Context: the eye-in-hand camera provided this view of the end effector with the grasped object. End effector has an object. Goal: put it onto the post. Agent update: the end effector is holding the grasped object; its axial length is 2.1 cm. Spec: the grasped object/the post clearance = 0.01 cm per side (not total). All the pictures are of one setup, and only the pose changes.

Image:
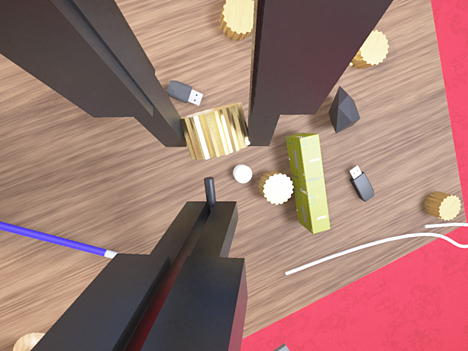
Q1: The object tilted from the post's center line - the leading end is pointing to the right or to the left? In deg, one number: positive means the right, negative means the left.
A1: 10

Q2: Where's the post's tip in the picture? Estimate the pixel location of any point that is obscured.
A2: (208, 178)

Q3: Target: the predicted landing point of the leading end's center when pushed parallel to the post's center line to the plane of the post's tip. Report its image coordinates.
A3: (223, 174)

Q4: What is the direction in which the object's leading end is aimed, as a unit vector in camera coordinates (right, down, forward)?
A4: [0.24, 0.92, 0.31]

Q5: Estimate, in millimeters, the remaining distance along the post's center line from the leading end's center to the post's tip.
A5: 15 mm

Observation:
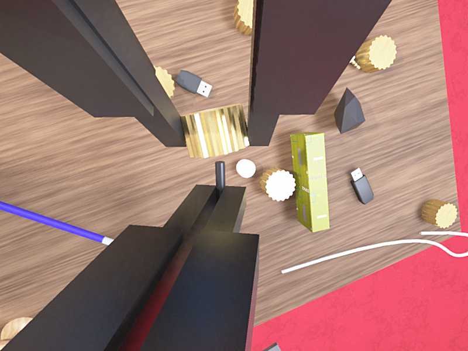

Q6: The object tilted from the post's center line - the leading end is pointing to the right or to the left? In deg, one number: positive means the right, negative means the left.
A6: 10

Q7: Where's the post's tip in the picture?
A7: (219, 162)

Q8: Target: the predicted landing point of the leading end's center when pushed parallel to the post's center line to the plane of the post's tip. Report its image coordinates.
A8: (219, 161)

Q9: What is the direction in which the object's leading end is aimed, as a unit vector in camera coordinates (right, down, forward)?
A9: [0.19, 0.94, 0.29]

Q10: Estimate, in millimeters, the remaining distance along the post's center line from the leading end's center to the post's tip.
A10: 7 mm

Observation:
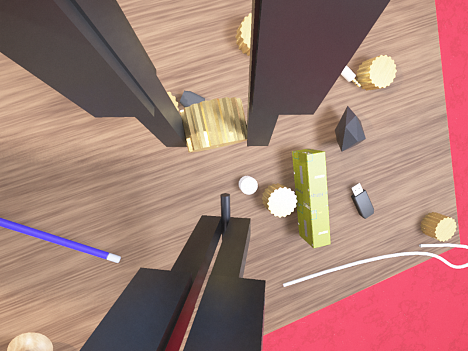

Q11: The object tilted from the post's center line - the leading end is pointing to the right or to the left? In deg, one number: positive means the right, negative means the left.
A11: 11

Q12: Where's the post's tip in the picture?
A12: (225, 194)

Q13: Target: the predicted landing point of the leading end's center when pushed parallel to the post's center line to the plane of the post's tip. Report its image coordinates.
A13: (220, 193)

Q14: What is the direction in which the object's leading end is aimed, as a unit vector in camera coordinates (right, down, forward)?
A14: [0.21, 0.97, 0.07]

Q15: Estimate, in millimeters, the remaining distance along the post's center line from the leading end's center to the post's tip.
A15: 28 mm
